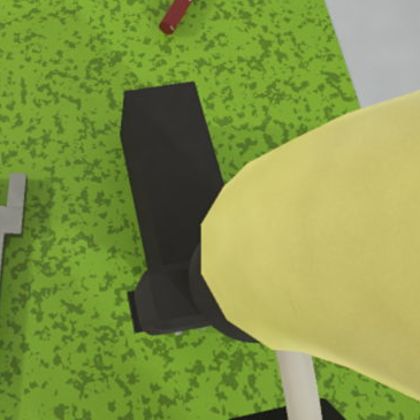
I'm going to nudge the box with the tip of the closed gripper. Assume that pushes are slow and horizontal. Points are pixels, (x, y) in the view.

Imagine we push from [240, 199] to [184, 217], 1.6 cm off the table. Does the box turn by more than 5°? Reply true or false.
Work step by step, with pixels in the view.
In the view, it goes mostly left.
The center of mass is at [173, 189]. Projected to the push's height, it's at [169, 198].
The push's line passes below the center of mass.
Pushing left, below the center of mass, turns it clockwise.
Answer: true
